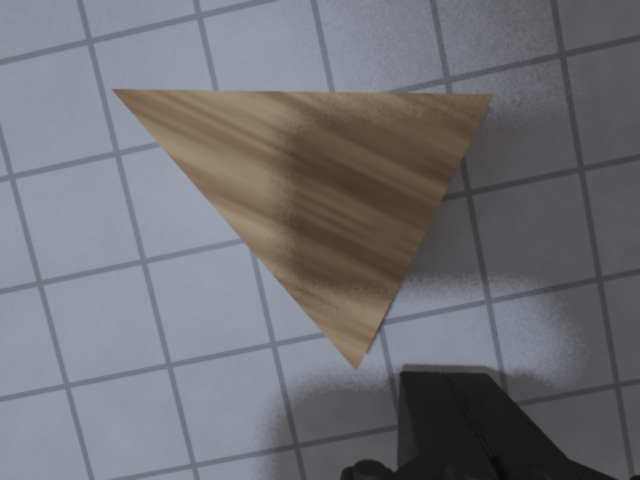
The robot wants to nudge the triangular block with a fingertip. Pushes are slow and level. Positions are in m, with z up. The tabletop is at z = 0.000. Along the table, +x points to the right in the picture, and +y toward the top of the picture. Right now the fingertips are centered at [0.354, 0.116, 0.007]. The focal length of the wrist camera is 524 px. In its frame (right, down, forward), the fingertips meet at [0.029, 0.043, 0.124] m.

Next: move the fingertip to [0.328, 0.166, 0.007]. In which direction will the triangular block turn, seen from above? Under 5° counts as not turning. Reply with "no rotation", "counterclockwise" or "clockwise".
clockwise
